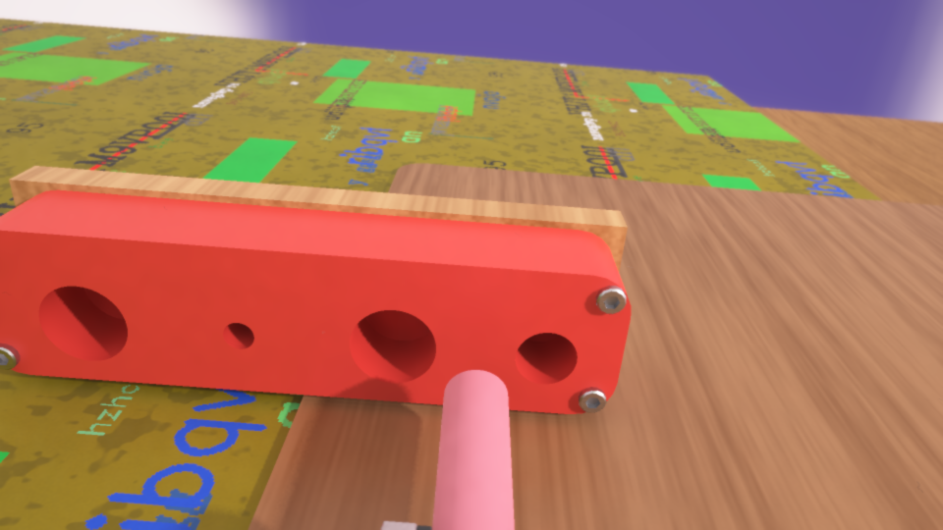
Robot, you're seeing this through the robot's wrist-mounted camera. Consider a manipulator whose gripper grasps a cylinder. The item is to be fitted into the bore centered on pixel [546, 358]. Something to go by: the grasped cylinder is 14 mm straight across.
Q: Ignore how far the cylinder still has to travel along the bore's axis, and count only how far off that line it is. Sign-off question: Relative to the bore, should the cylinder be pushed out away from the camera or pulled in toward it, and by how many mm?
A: Out away from the camera, 2 mm
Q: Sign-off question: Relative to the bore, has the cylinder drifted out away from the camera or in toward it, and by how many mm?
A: In toward the camera, 2 mm
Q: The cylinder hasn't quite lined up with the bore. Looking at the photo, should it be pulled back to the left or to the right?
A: It should be pulled back to the right.
